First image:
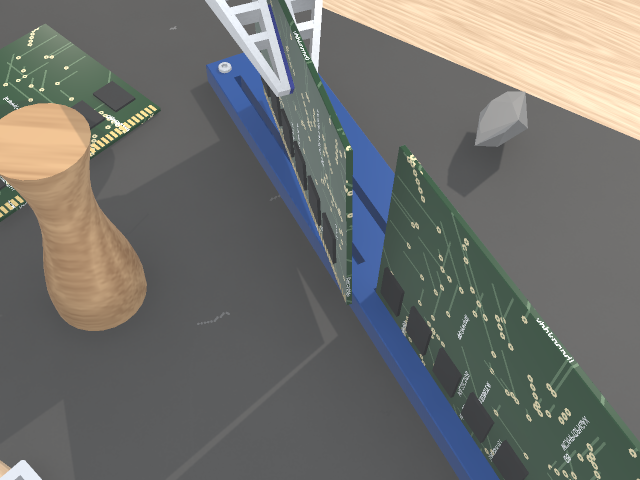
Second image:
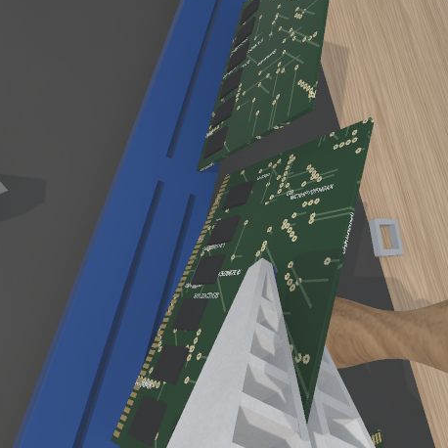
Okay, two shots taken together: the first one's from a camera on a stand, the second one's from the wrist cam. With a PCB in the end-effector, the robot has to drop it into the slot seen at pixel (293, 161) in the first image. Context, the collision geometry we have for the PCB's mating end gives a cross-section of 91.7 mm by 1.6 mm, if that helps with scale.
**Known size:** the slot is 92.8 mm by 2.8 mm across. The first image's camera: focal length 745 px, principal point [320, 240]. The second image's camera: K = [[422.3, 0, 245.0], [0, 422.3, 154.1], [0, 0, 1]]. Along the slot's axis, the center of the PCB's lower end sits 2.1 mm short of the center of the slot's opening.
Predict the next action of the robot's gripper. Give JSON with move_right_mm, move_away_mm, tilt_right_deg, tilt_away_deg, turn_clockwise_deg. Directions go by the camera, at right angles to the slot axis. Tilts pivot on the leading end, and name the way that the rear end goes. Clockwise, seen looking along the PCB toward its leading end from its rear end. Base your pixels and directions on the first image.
{"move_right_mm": -3.2, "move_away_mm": 13.3, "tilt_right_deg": 3, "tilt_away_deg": 2, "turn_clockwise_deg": -10}
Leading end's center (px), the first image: [303, 187]
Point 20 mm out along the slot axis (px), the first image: [293, 119]
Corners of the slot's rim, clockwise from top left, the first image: [235, 79], [241, 77], [363, 258], [355, 261]
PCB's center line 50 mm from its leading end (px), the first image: [294, 75]
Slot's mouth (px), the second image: [157, 325]
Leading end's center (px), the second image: [179, 286]
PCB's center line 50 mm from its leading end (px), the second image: [277, 279]
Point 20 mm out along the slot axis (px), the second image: [185, 326]
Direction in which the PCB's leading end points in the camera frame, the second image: [-0.60, 0.26, 0.75]
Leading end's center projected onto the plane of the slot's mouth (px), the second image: [177, 286]
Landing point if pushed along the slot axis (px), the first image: [303, 191]
